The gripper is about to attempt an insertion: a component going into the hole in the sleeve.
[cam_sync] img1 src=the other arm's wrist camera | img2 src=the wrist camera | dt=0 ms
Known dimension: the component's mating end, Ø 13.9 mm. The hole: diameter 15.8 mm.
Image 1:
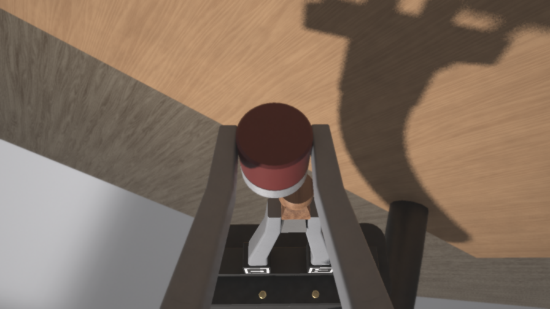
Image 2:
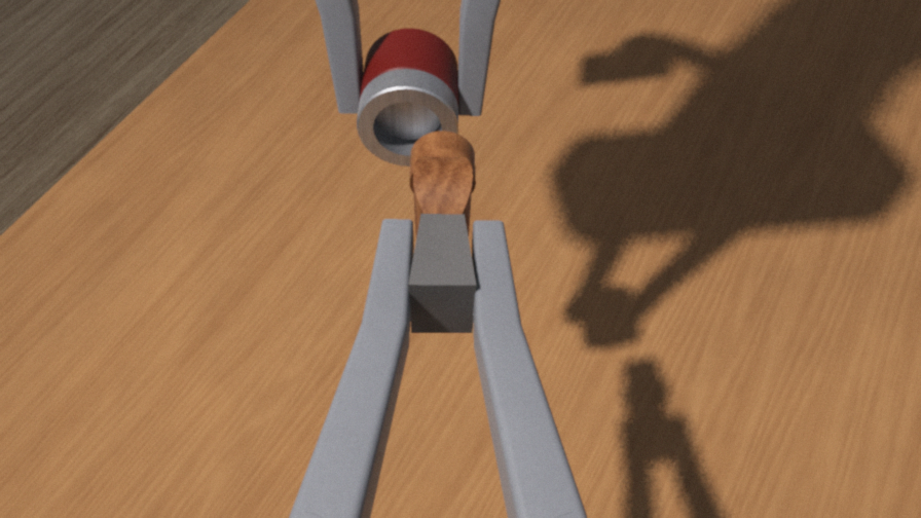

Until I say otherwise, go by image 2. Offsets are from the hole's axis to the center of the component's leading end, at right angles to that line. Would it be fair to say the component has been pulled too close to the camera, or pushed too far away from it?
pulled

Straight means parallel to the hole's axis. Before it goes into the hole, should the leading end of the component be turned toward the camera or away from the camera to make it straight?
away

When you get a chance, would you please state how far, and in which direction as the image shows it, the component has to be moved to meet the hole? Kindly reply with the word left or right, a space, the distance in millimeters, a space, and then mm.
left 8.0 mm

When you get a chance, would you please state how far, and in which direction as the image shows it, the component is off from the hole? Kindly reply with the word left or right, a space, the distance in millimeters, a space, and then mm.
right 8.0 mm
